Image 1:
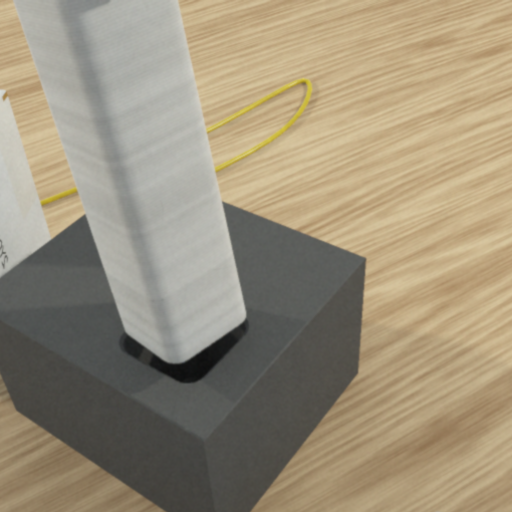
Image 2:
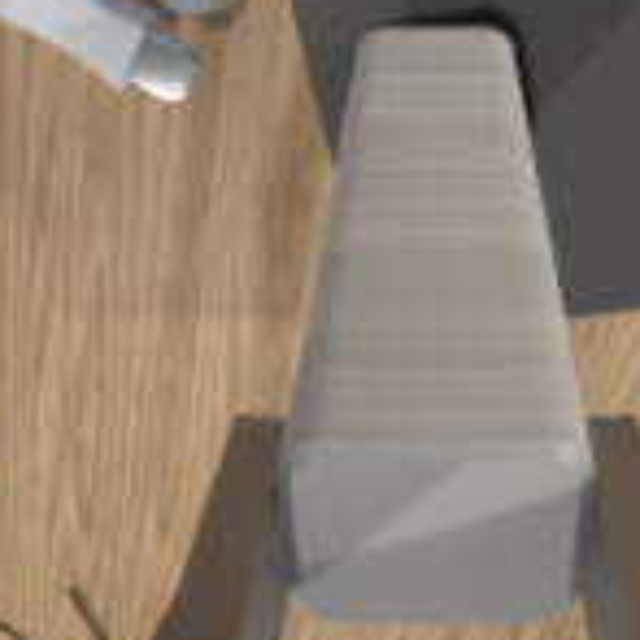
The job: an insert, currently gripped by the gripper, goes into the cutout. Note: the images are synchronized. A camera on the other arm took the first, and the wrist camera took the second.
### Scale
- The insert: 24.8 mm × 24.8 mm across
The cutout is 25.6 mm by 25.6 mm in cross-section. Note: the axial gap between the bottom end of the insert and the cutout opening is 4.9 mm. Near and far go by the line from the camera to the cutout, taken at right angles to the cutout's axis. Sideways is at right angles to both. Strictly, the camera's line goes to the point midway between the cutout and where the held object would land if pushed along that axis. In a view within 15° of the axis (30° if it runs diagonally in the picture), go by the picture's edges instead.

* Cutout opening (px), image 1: (184,333)
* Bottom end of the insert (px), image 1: (185,324)
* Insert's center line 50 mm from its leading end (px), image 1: (135,145)
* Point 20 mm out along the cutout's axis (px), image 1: (174,277)
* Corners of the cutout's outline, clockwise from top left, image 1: (114,344), (177,286), (252,322), (191,387)
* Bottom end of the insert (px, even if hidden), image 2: (435,95)
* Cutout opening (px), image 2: (452,86)
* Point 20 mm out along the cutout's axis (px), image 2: (430,135)
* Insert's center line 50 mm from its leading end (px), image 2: (435,255)
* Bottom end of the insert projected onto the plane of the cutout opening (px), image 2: (440,84)
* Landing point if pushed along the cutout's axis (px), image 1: (188,338)
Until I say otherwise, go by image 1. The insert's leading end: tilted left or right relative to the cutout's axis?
Right
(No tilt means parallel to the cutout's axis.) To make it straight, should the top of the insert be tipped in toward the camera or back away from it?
It should be tipped 9 degrees in toward the camera.
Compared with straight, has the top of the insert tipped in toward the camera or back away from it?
It has tipped 9 degrees back away from the camera.
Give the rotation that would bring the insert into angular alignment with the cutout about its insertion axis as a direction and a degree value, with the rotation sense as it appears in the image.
anticlockwise 12 deg
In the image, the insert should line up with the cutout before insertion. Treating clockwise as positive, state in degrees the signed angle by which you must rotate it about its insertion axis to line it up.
-12°
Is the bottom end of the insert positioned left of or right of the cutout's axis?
Right
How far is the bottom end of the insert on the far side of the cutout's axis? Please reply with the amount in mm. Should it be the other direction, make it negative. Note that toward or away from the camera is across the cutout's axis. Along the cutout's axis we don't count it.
-2
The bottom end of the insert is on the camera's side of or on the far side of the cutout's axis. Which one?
Camera's side
